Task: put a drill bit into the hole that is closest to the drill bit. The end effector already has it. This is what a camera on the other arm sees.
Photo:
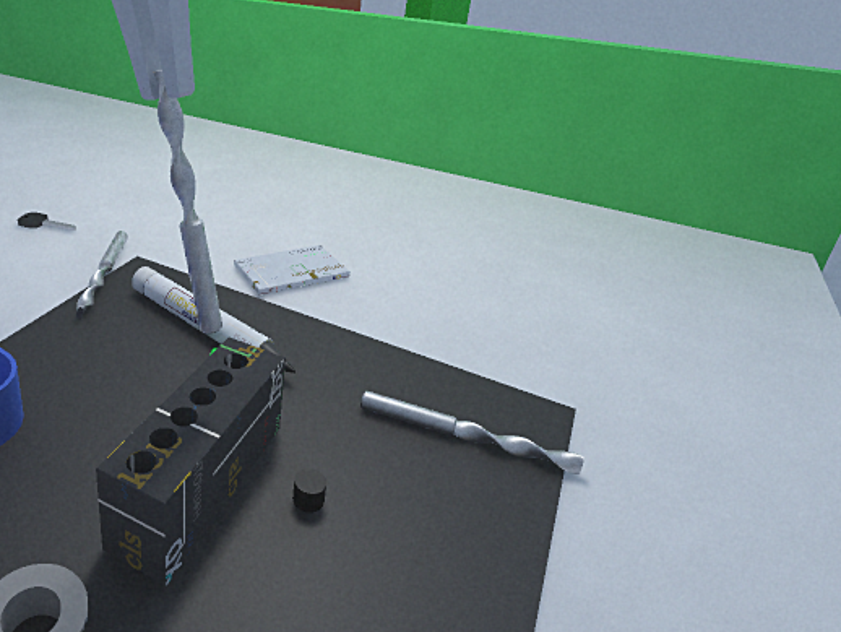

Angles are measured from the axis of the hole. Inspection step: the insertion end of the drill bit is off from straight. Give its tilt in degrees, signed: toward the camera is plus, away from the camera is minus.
9°
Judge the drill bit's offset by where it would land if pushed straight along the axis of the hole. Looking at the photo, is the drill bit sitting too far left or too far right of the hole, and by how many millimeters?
Too far right, 3.6 mm
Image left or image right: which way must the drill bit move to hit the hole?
Image left
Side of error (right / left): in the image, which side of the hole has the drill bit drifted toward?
Right
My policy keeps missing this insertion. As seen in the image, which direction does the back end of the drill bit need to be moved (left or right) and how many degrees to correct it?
Right, 11 degrees
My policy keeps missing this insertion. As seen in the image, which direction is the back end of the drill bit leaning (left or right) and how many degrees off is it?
Left, 11 degrees
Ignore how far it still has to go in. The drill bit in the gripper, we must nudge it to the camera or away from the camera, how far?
To the camera, 3.8 mm.
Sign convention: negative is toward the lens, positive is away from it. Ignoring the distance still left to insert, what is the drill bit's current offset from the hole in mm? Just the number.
3.8
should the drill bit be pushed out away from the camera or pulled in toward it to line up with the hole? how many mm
pulled in toward the camera, 3.8 mm
